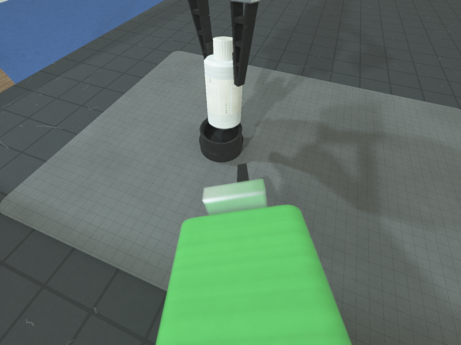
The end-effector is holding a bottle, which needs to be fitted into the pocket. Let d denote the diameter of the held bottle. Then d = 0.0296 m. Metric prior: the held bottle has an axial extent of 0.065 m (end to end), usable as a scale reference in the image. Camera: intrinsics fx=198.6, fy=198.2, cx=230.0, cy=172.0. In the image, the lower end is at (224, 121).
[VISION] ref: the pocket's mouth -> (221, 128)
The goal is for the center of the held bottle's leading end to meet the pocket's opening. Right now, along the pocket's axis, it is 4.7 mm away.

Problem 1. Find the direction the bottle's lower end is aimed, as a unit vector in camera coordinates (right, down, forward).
[-0.01, 0.72, 0.70]

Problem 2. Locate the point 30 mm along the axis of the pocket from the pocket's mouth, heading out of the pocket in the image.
(220, 100)

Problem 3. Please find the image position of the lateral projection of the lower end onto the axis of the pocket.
(220, 124)

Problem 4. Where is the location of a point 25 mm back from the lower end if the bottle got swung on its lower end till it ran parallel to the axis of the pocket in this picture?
(224, 98)

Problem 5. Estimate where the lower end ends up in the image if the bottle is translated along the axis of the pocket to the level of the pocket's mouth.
(224, 125)

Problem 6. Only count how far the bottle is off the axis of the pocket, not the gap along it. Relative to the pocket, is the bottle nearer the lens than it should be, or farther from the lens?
Farther

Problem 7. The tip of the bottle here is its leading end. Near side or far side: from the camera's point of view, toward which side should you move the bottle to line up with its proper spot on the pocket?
Near side

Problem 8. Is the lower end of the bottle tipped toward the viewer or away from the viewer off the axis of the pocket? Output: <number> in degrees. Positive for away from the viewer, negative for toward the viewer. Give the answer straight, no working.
-11

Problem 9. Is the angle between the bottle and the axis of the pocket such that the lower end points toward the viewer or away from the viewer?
toward
